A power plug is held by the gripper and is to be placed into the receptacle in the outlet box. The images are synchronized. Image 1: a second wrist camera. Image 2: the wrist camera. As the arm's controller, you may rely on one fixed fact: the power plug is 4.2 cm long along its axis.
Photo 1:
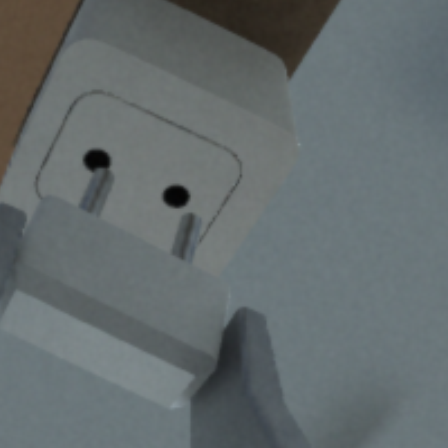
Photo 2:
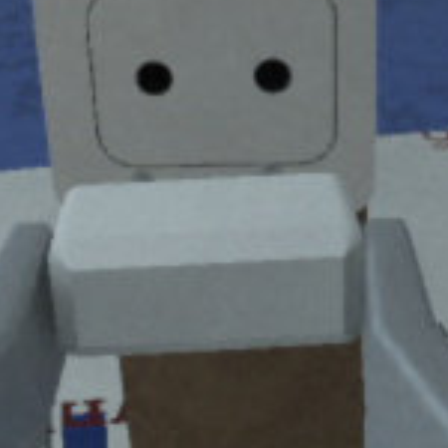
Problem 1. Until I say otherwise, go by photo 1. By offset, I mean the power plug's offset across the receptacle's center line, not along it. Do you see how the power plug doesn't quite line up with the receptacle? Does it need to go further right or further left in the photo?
It needs to go further left.
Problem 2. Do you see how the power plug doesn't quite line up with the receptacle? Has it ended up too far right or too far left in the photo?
It's ended up too far right.
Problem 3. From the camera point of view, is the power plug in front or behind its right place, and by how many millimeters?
In front, 8.0 mm
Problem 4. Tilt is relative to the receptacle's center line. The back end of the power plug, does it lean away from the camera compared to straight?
Yes
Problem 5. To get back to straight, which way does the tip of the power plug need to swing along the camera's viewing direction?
Away from the camera
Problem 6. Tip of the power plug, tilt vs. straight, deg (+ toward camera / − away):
5°
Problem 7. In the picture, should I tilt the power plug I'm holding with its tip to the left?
Yes
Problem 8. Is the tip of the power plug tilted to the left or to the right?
The tip is tilted to the right.
